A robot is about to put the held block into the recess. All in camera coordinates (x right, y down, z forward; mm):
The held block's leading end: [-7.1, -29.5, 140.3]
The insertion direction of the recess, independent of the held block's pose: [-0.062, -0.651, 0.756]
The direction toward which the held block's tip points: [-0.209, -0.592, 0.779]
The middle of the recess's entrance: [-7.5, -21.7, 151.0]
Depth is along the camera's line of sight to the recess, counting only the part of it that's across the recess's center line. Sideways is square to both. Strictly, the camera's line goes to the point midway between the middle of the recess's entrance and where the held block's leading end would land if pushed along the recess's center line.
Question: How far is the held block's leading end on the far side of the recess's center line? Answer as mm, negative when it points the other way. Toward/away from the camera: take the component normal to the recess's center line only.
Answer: -12.9
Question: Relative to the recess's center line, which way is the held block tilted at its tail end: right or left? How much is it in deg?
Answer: Right, 9°
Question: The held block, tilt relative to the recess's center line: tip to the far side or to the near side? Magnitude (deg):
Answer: Far side, 3°
